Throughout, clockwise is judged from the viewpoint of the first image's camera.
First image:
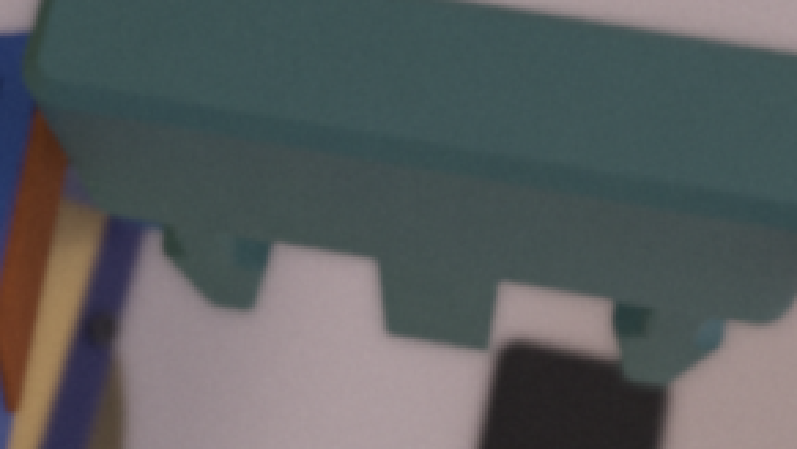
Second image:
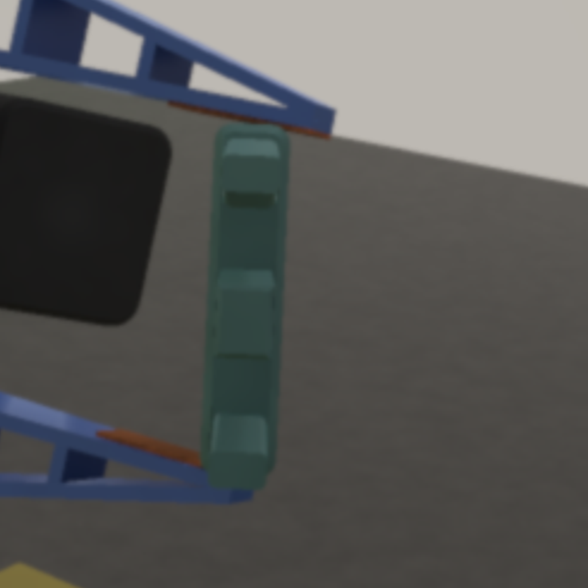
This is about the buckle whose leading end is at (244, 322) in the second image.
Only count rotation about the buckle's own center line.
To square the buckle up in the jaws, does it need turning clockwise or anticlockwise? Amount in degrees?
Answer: Anticlockwise, 10 degrees
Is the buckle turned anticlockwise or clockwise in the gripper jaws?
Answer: Clockwise
